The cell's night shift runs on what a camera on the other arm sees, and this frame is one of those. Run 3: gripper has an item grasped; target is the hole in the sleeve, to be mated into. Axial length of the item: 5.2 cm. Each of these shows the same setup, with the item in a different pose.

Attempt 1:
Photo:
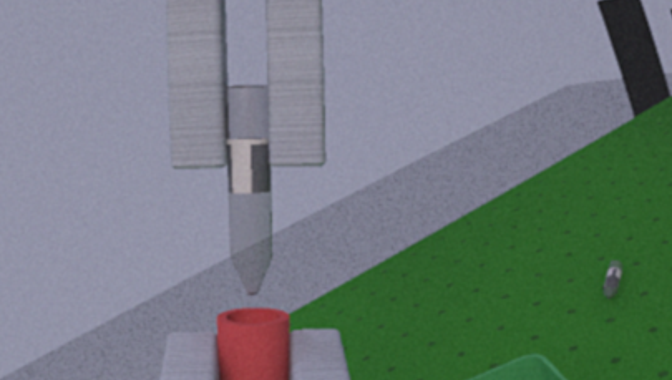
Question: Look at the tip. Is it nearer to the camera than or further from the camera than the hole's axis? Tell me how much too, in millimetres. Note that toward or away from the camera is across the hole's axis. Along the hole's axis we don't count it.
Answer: 0 mm
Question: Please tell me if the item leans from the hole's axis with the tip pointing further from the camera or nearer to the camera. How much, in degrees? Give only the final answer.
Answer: 0°

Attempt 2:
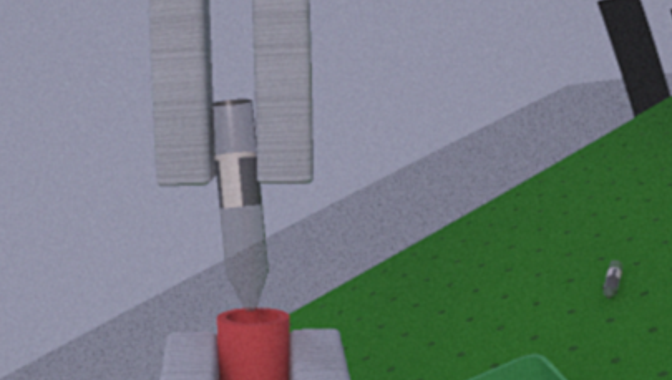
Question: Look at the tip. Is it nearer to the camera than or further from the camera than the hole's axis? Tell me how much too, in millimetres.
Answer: nearer, 4 mm
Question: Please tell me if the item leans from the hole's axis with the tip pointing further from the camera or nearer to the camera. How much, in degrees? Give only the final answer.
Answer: nearer, 6°

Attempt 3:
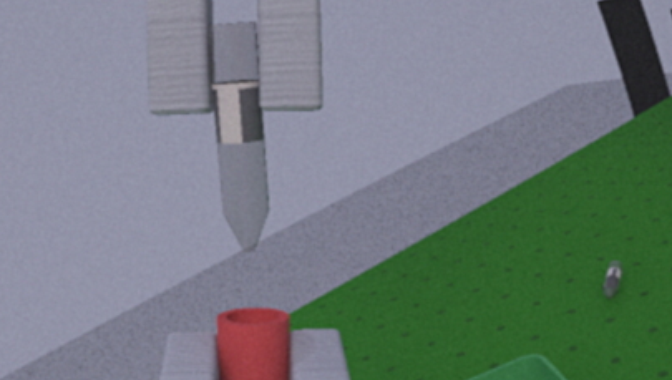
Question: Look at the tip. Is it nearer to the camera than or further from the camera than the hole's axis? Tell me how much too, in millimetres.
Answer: nearer, 14 mm
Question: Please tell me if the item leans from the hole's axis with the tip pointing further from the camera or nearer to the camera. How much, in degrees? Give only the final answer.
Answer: further, 7°

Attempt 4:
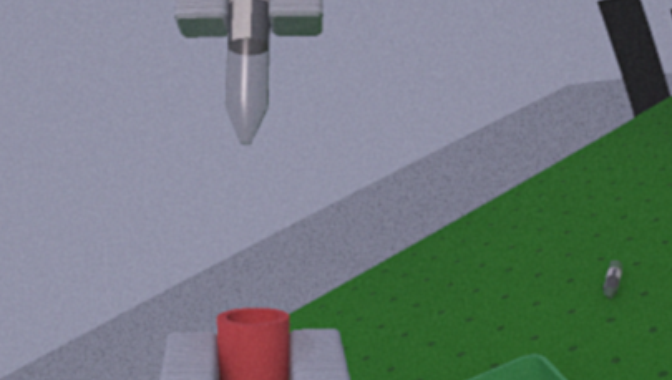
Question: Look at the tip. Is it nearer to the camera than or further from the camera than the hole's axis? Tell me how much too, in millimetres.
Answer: nearer, 2 mm
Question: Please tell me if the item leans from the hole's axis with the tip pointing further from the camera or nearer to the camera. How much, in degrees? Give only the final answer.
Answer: nearer, 19°

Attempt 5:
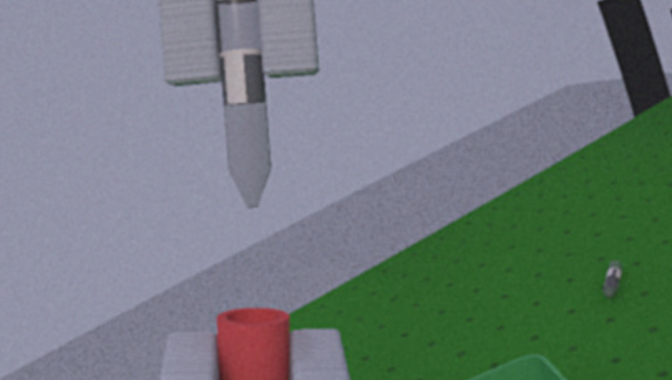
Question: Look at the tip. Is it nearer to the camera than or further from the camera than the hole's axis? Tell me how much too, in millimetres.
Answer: further, 1 mm
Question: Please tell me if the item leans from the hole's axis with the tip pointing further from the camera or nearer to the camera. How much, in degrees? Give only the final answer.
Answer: 0°

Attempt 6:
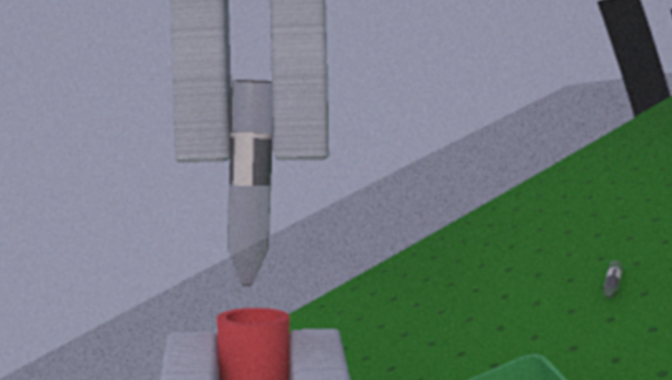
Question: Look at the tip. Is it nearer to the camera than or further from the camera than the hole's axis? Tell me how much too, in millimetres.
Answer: further, 3 mm
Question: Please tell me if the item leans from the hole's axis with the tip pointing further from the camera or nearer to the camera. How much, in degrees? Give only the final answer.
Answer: 0°

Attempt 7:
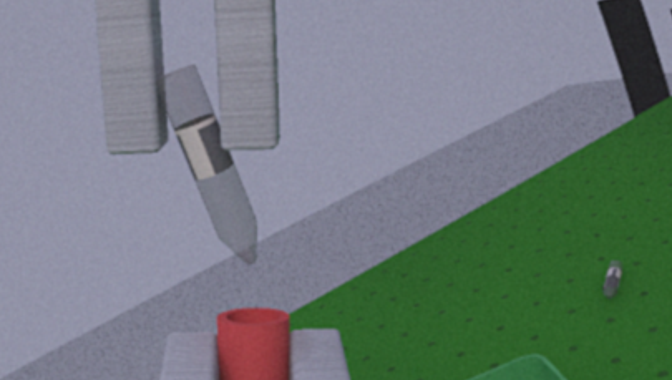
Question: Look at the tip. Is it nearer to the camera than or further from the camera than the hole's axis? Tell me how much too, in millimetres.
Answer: further, 4 mm
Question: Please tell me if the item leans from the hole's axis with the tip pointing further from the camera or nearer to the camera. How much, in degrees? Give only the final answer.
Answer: further, 11°

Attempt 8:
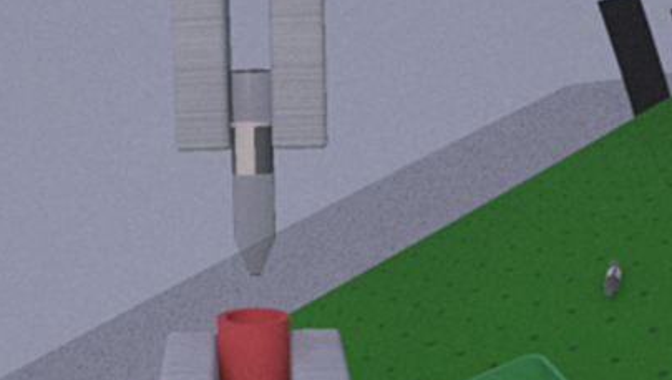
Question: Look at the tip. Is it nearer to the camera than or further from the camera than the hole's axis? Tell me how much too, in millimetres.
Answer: further, 4 mm
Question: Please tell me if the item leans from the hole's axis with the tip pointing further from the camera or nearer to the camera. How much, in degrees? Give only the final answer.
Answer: nearer, 1°
